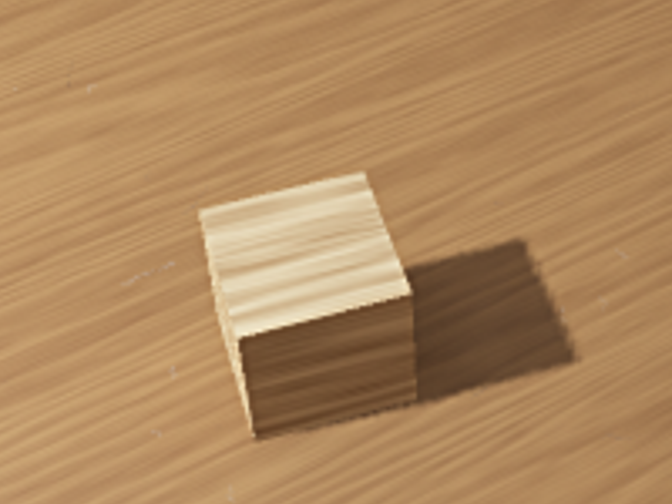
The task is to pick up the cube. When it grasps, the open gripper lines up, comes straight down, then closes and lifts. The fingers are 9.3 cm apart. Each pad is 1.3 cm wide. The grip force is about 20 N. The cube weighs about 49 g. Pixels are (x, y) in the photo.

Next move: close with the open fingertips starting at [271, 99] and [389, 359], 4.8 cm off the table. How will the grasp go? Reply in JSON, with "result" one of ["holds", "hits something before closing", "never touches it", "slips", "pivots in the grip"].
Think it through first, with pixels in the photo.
Way in: clear.
Between the pads: nothing. They close 0.5 cm short of it.
Answer: {"result": "never touches it"}
